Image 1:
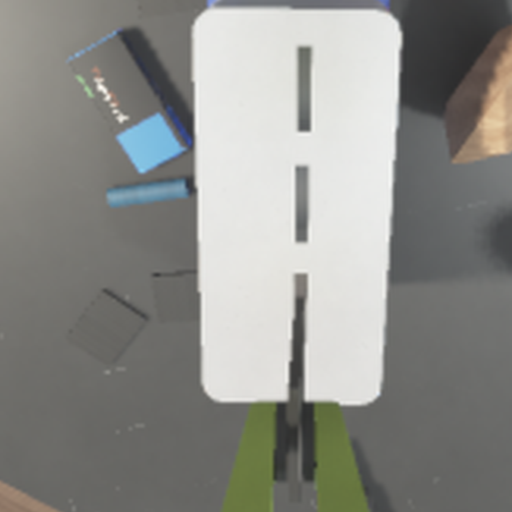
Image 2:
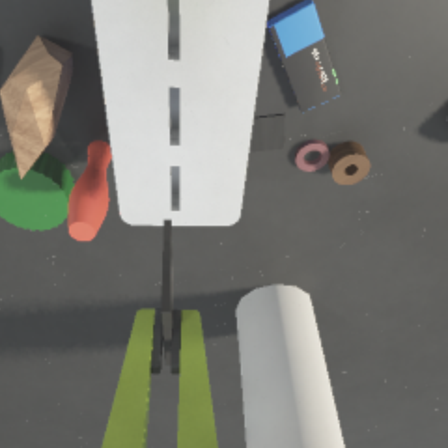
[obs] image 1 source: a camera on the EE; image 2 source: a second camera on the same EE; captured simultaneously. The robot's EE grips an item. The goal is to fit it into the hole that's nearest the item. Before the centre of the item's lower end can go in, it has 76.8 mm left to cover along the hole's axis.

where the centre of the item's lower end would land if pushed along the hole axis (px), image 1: (302, 209)
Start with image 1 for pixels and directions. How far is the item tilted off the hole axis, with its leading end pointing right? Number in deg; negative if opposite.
1
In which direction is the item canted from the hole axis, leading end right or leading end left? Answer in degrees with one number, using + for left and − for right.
-1
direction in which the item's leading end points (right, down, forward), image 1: [0.03, -0.31, 0.95]
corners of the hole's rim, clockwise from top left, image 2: (168, 87), (179, 87), (179, 146), (169, 145)
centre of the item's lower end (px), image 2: (168, 249)
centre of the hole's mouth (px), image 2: (174, 118)
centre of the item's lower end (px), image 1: (299, 345)
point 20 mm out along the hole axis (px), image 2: (173, 145)
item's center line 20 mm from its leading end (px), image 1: (296, 404)
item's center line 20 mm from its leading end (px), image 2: (168, 303)
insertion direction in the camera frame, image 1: [0.02, -0.31, 0.95]
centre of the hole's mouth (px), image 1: (302, 205)
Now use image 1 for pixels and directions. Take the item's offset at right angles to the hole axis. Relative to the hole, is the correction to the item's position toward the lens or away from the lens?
Toward the lens
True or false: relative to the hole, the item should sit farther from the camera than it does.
False
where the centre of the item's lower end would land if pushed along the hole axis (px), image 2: (174, 114)
